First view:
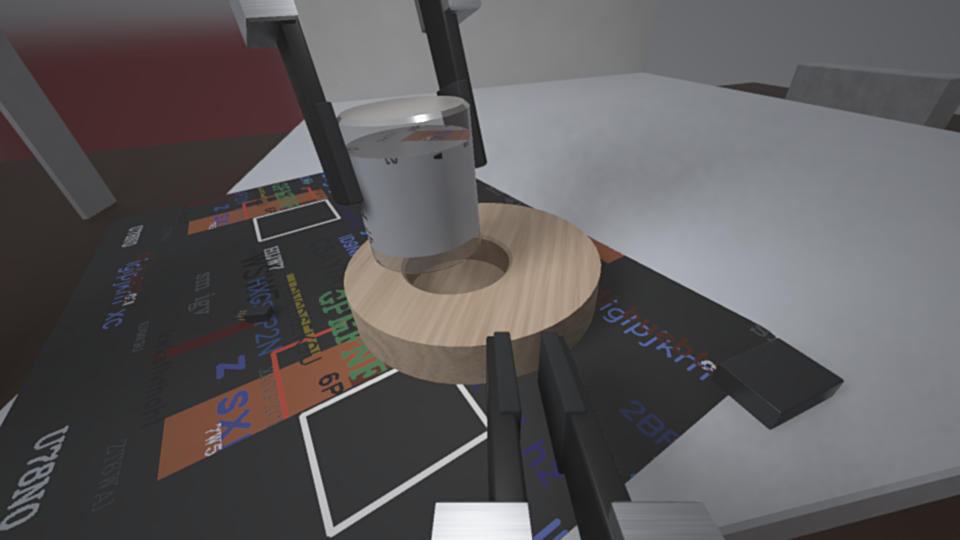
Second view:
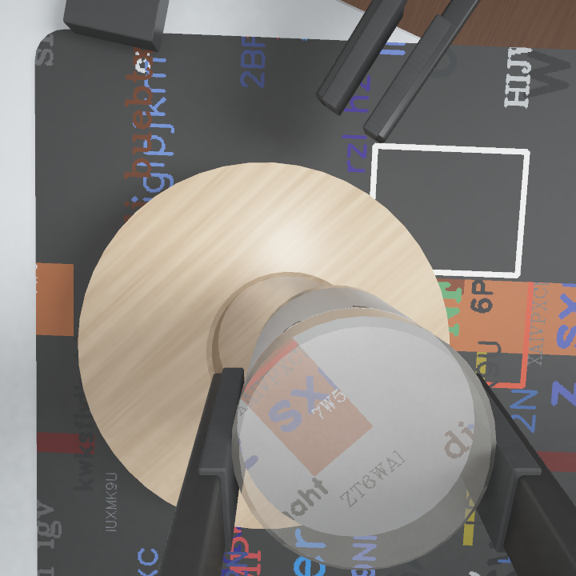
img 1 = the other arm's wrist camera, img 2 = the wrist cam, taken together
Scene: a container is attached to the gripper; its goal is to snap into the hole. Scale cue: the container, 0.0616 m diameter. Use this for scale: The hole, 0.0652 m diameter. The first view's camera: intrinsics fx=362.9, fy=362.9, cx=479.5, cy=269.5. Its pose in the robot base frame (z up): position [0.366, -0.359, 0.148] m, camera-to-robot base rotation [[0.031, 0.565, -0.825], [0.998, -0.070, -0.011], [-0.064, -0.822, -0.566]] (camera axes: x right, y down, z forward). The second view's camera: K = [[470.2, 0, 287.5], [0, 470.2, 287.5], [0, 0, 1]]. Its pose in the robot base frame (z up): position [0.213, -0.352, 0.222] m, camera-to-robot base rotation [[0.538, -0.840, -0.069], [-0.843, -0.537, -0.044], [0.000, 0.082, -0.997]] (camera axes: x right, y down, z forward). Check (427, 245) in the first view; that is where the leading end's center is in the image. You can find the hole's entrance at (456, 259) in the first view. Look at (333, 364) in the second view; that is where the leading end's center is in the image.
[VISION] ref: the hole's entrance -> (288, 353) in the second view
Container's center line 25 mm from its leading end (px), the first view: (420, 205)
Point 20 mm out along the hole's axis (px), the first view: (453, 231)
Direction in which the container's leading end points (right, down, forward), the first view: [0.08, 0.83, 0.55]
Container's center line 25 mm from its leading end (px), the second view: (340, 384)
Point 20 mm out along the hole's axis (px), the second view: (288, 365)
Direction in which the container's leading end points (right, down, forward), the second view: [0.00, -0.11, 0.99]
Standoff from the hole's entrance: 17.0 mm
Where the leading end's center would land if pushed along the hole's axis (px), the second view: (329, 354)
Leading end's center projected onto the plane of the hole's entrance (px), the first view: (432, 270)
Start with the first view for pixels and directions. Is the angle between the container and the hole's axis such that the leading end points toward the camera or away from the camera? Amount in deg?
1° toward
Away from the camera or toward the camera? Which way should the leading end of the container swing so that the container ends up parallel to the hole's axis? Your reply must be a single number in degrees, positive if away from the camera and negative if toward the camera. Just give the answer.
1
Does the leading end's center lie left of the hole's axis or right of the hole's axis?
Left
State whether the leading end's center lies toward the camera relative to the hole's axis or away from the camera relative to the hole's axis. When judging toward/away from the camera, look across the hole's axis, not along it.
Toward
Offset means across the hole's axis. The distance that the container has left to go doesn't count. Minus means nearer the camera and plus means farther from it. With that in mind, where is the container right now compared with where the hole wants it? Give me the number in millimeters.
-7.3 mm
